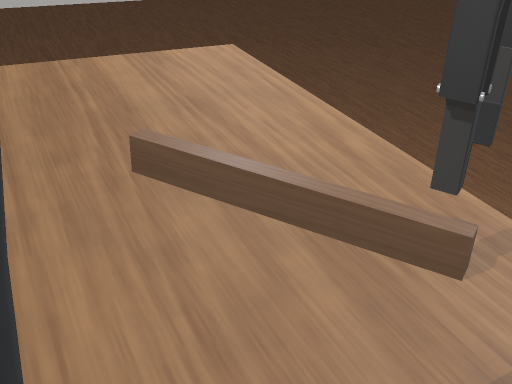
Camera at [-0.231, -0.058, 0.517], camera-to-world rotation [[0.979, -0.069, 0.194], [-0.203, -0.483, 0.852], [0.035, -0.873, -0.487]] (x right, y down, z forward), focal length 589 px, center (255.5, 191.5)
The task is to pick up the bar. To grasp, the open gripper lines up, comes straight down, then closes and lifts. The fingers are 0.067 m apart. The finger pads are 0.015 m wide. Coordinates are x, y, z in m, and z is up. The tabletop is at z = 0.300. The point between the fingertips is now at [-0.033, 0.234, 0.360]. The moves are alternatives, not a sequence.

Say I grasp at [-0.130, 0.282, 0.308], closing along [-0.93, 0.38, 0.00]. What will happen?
A finger hits the bar on the way in.

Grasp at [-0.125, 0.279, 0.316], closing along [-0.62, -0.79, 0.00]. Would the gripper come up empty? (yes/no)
no

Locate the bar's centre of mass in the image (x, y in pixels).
[281, 194]
